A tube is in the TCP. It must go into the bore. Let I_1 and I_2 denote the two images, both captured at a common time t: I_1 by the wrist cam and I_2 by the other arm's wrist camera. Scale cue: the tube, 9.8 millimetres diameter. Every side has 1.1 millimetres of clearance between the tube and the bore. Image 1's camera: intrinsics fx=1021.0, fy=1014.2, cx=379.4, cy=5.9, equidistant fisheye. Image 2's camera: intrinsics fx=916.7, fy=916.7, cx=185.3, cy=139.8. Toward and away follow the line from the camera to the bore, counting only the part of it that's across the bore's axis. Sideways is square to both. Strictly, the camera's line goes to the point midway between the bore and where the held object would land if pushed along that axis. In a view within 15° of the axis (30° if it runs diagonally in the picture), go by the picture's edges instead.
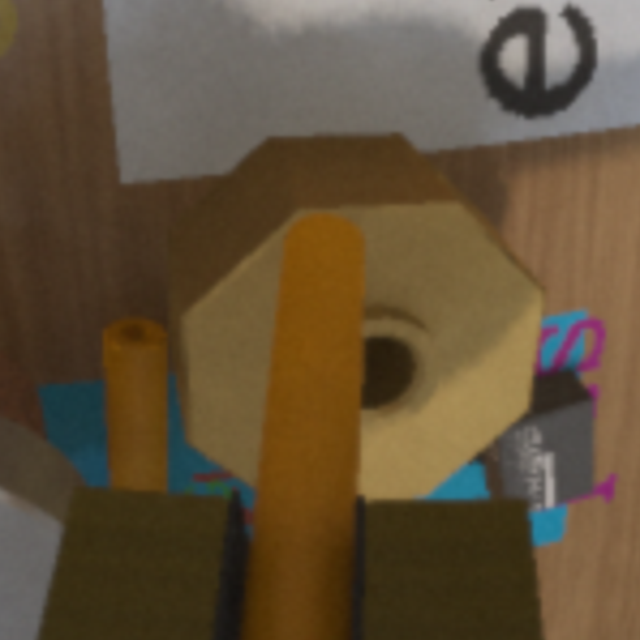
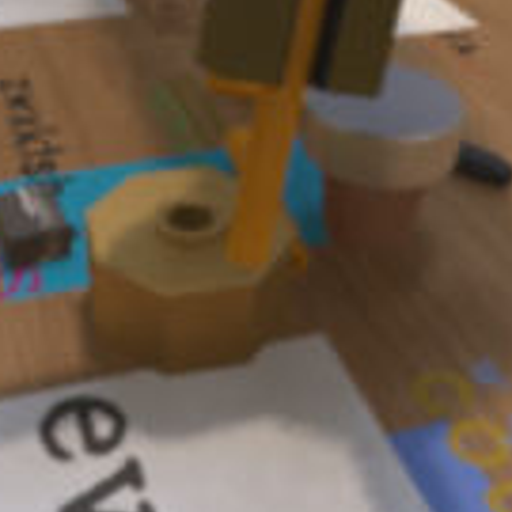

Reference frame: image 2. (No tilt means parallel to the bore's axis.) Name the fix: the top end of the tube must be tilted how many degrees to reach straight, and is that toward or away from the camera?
19 degrees toward the camera
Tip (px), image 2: (245, 259)
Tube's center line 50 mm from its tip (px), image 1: (299, 612)
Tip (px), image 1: (324, 243)
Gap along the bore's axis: 2 mm
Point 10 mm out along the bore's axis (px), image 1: (394, 421)
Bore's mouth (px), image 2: (190, 214)
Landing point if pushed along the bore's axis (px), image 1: (321, 237)
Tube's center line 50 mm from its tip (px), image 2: (291, 48)
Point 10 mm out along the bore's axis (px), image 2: (191, 181)

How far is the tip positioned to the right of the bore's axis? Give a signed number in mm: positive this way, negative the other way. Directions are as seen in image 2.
+14

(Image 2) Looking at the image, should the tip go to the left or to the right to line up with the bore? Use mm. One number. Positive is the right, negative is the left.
-14

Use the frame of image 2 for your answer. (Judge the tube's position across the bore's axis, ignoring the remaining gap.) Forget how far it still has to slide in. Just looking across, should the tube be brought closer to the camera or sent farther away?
farther away

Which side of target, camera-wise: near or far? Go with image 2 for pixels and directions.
Near.
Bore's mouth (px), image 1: (374, 378)
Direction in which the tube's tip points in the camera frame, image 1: [0.01, -0.48, 0.88]

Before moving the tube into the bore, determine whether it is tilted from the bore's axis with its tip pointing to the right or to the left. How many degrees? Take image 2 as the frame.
Left, 9°

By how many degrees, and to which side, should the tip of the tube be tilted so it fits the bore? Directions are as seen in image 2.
9° to the right
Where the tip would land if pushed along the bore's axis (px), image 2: (245, 265)
